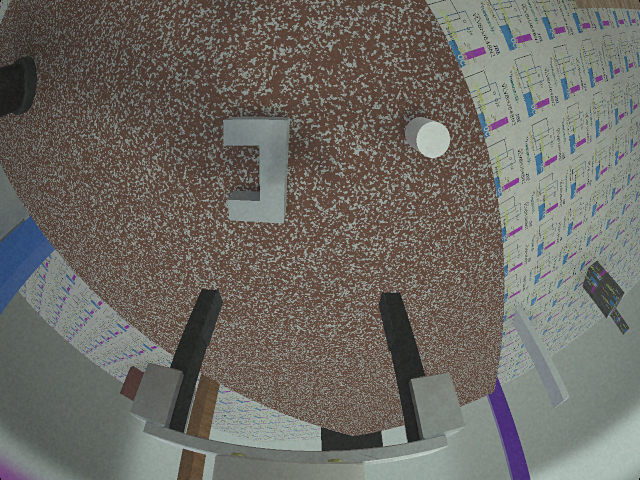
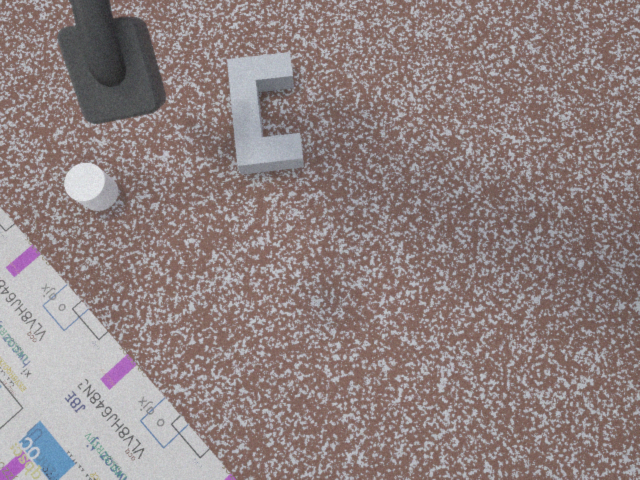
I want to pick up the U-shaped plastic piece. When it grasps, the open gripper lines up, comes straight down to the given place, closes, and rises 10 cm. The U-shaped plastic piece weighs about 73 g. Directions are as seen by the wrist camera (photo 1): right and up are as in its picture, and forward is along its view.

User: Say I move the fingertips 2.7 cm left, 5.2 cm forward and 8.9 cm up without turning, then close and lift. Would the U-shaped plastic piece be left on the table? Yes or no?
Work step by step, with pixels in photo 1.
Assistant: Open fingertips: (216, 179) and (333, 177)
Their height above the table: 3.1 cm
Way in: clear.
Between the pads: nothing. They close 0.8 cm short of it.
Answer: Yes

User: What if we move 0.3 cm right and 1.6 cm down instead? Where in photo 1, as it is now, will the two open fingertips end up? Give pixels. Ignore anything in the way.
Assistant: (226, 319) and (383, 322)

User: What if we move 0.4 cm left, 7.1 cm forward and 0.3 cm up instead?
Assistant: (246, 276) and (357, 277)
